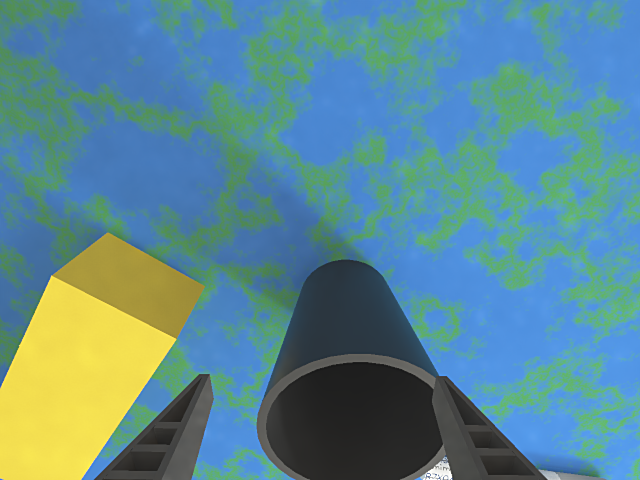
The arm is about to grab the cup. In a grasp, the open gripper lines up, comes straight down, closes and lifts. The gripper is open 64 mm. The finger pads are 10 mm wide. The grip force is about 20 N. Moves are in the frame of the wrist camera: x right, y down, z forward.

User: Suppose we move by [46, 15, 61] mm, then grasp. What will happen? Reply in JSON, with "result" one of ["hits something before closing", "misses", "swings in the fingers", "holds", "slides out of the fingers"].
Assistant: {"result": "holds"}

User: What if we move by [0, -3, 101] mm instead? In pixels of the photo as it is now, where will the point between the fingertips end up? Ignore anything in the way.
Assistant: [321, 311]

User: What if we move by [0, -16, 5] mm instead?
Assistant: [321, 327]

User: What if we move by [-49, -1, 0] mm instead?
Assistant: [153, 382]

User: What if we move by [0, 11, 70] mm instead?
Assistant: [321, 353]

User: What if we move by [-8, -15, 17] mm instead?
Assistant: [297, 324]
